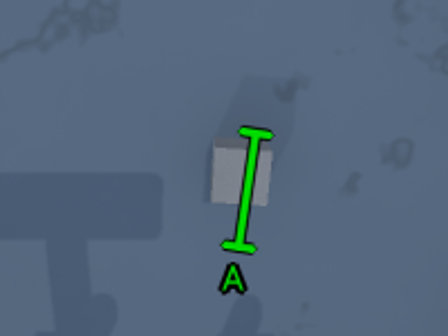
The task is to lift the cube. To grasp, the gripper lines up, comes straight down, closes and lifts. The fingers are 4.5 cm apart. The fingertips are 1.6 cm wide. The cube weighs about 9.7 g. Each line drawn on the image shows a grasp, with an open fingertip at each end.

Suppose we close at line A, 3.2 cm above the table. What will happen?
The fingers miss it, and close on air.
